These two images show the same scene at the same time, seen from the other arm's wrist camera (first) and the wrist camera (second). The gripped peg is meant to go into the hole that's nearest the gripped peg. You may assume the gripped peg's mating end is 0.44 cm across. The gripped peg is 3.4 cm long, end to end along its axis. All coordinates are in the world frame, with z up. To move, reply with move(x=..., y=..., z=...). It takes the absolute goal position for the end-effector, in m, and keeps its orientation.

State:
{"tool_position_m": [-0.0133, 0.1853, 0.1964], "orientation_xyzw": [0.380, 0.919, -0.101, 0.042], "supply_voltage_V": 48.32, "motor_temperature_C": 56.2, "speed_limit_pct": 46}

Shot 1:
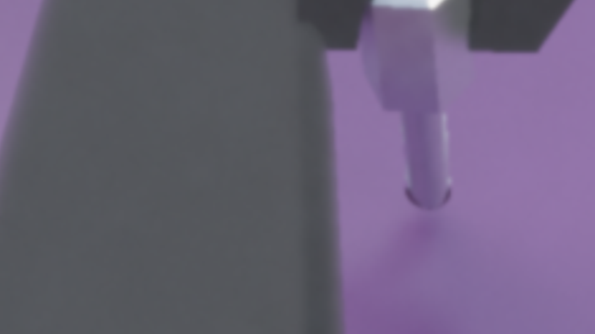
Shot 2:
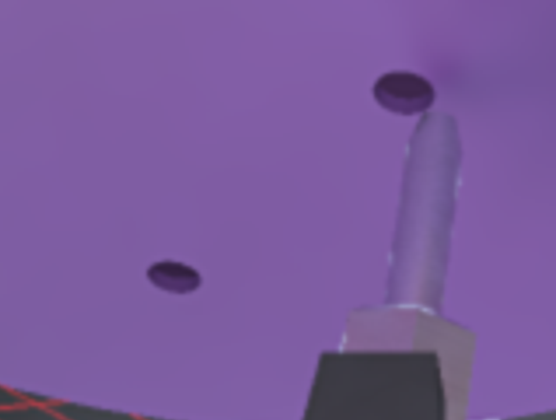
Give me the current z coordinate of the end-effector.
0.1964 m
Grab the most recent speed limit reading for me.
46%
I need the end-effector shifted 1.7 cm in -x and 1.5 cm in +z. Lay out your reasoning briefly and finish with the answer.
Now at [-0.0133, 0.1853, 0.1964]
Move by [-0.0170, 0.0000, 0.0150]
x: -0.0133 - 0.0170 = -0.0303
y: 0.1853 + 0.0000 = 0.1853
z: 0.1964 + 0.0150 = 0.2114
Answer: move(x=-0.0303, y=0.1853, z=0.2114)
